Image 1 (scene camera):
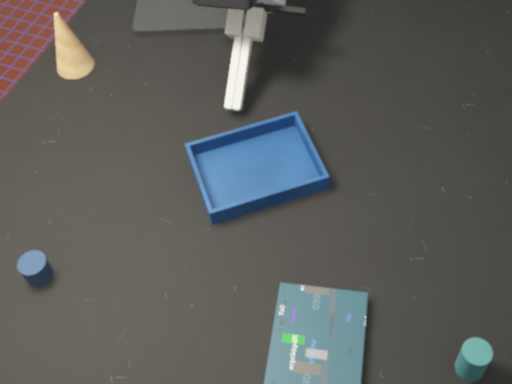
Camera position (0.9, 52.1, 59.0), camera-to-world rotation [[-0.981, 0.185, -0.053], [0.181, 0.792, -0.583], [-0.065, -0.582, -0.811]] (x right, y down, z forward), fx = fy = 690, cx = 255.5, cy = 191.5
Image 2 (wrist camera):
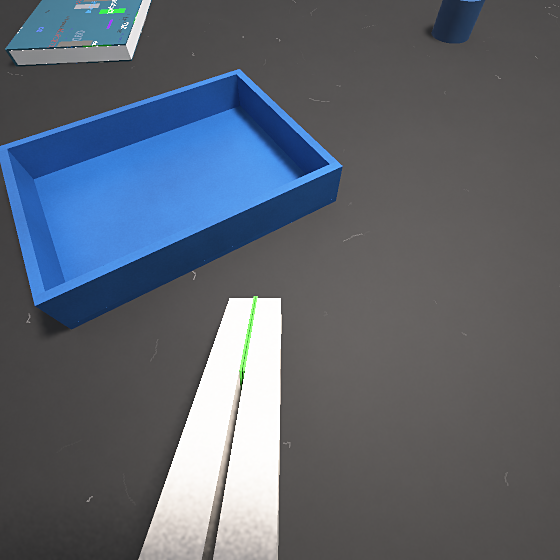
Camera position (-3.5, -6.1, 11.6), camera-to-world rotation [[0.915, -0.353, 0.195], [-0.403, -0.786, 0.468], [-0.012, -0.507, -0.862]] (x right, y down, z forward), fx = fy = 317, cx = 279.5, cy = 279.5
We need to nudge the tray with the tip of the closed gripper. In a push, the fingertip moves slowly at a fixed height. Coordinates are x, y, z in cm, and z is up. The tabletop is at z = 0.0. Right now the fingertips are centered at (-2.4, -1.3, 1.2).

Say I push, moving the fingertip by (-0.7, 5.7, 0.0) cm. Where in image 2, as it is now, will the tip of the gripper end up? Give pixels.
(192, 209)

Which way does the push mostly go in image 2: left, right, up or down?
up

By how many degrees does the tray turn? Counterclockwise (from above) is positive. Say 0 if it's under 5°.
0

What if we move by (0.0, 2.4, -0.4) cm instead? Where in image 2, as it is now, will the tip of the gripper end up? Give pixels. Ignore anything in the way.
(235, 267)

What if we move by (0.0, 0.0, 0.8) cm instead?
(254, 301)
